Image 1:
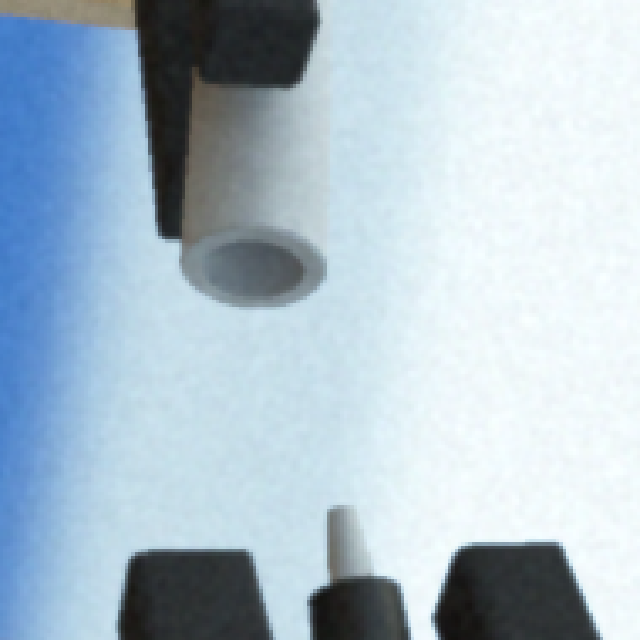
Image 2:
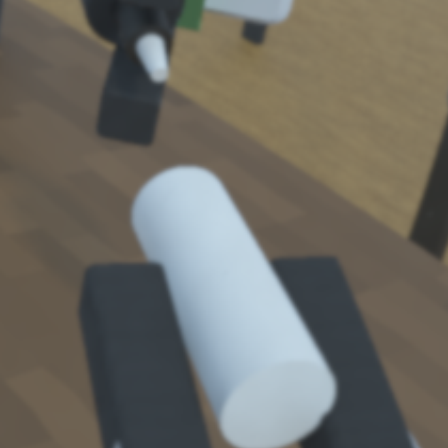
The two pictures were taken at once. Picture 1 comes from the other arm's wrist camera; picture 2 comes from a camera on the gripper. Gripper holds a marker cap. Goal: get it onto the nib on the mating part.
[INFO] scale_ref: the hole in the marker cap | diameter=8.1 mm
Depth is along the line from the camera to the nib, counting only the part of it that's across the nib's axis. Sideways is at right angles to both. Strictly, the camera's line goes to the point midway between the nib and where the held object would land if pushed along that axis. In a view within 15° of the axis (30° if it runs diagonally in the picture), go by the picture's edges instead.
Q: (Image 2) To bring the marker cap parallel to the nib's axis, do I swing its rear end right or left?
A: Left

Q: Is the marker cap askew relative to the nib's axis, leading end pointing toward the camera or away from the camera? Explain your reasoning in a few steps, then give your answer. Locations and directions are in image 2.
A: Leading end at [178, 207]
30 mm back along its center line: [263, 374]
If it were straight, that would be at [235, 413]
The difference has a component of 24.2 px toward the camera
At about 5.49 px/mm, that's 24.2 / 5.49 = 4.4 mm
Its rear end leans asin(4.4 / 30) = 8° that way, so its leading end points away from the camera
Answer: Away

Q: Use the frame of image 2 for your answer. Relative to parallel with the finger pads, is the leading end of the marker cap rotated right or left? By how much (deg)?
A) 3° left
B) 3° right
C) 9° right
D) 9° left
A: A

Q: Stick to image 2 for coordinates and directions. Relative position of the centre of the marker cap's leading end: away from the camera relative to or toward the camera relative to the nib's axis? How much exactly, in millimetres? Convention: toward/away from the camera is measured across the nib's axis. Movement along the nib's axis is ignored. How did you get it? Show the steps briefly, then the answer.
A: Image 2: leading end at [178, 207], nib at [159, 74]
Image 1: leading end at [253, 270], nib at [341, 511]
Let g be the gap along the axis, d the offset away from image 2's camera, and s the offset to the right in image 2
s ≈ -2.9 mm
In image 2 it looks 15.6 mm out along the axis: 0.63 g + 0.77 d + 0.01 s = 15.6
In image 1 it looks 19.6 mm out along the axis: 0.9 g + 0.3 d + 0.32 s = 19.6
Solving: g = 22.1 mm, d = 2.2 mm
Answer: 2.2 mm away

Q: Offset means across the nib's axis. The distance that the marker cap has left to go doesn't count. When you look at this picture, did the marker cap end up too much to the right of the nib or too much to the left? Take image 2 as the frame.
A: left
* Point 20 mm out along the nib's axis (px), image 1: [300, 279]
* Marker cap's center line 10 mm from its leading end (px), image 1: [258, 168]
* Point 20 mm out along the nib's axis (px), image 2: [193, 176]
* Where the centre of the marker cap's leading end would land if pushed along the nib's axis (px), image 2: [143, 93]
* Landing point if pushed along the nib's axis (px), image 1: [293, 524]
